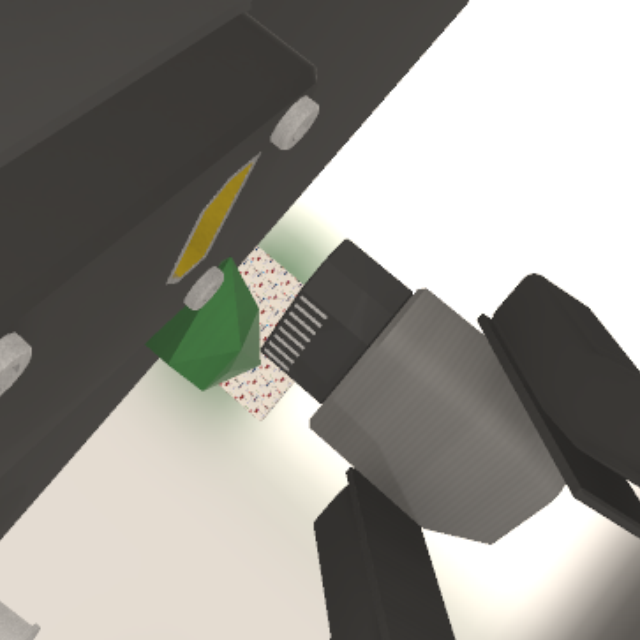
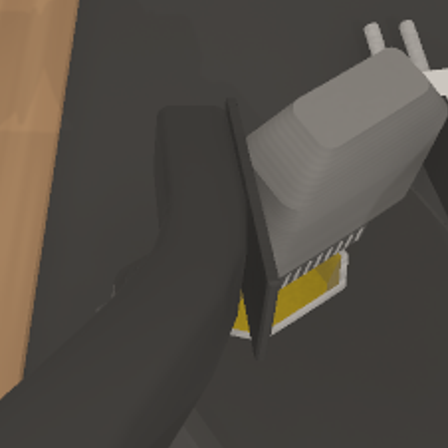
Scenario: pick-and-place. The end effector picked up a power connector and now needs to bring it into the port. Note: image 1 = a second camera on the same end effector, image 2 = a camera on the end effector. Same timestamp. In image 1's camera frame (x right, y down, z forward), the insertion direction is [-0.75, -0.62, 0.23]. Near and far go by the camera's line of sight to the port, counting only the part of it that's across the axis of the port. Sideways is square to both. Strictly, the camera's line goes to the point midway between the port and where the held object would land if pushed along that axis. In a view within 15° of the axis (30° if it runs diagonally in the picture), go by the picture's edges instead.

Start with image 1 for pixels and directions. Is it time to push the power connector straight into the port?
Yes. It's lined up and straight, so guide it straight in.
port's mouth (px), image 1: [207, 228]
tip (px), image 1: [296, 301]
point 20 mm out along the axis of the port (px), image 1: [343, 342]
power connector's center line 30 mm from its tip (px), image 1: [515, 487]
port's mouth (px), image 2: [282, 286]
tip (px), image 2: [300, 242]
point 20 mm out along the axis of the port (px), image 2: [313, 217]
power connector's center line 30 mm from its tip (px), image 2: [357, 108]
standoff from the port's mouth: 13 mm
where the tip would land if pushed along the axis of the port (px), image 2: [281, 286]
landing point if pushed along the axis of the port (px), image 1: [208, 227]
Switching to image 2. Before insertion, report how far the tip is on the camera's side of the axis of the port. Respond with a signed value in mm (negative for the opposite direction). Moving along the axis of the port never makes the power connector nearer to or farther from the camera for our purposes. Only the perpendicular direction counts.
0
